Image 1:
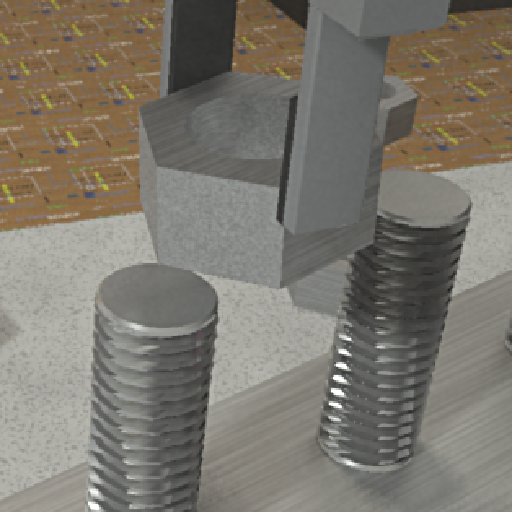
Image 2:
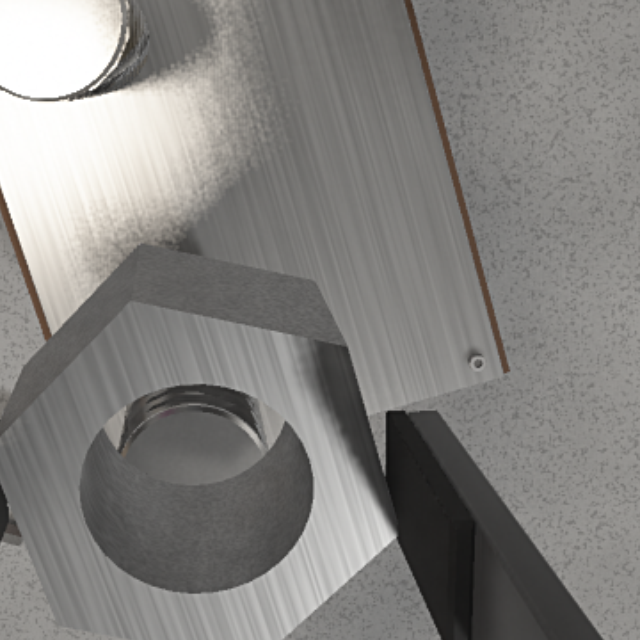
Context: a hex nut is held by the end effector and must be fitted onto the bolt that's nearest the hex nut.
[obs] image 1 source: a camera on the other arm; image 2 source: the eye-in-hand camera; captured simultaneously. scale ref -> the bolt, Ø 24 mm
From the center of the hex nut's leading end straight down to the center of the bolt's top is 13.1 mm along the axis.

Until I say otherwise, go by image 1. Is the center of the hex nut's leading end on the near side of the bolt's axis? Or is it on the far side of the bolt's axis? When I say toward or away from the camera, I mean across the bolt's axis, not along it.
Far side
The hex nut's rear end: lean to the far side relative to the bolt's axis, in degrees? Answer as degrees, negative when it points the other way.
-3
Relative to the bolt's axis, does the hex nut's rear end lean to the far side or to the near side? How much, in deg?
Near side, 3 degrees
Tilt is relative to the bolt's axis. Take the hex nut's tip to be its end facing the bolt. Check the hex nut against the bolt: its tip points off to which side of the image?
Right
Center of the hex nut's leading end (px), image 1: [251, 221]
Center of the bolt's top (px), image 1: [157, 294]
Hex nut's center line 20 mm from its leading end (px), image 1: [255, 126]
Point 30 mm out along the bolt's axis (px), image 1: [168, 153]
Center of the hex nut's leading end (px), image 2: [193, 400]
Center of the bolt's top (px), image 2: [194, 481]
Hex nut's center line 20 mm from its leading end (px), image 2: [196, 490]
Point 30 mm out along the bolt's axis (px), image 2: [196, 613]
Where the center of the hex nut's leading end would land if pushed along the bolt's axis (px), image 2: [192, 364]
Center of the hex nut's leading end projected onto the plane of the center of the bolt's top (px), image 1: [244, 279]
